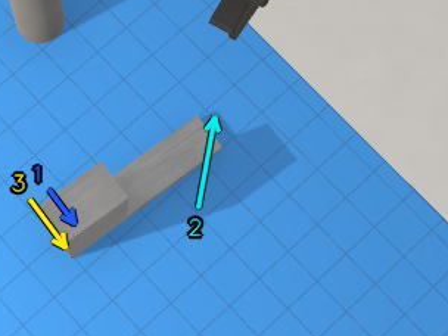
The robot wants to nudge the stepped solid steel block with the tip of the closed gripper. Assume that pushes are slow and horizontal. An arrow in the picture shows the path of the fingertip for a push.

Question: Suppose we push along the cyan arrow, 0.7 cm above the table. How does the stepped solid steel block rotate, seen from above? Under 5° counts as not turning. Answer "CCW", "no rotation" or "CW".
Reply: CCW
